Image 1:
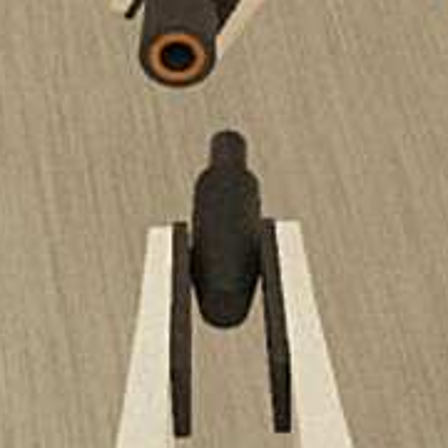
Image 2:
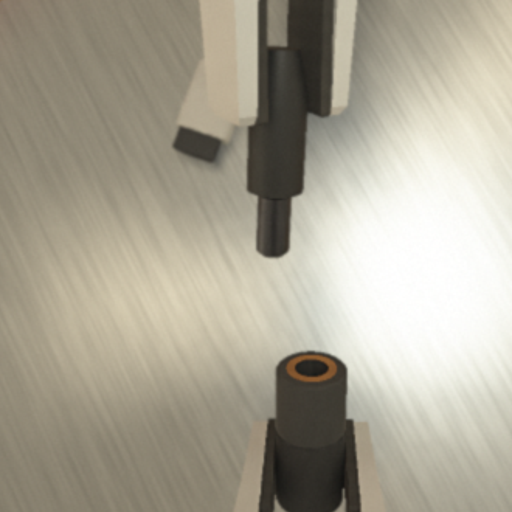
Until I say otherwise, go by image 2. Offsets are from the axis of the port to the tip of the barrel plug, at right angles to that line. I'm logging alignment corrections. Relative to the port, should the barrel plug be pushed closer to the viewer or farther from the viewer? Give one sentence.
It should be pushed farther from the viewer.

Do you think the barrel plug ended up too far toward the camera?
Yes

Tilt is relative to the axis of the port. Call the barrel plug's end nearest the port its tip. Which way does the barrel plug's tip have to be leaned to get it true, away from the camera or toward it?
Toward

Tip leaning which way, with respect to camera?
Away from the camera.

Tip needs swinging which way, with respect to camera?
Toward the camera.

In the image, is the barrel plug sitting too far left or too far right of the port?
Left

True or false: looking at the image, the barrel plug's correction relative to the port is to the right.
True

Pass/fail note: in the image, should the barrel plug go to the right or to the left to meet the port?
To the right

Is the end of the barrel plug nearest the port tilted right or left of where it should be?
left

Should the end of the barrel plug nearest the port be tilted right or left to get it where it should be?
right

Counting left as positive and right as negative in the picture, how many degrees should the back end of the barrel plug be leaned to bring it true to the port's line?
2°
